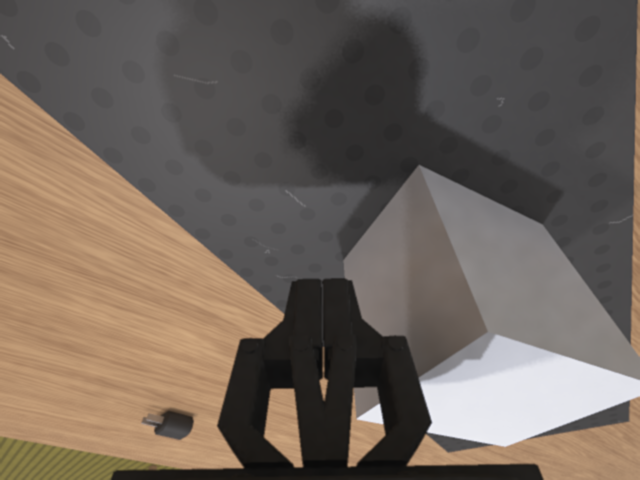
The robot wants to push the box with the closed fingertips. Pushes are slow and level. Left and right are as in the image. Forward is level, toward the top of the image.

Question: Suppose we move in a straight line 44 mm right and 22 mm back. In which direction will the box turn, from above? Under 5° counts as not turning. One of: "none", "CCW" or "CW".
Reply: none

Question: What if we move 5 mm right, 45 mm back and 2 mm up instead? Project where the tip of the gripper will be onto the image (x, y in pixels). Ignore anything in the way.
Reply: (332, 360)
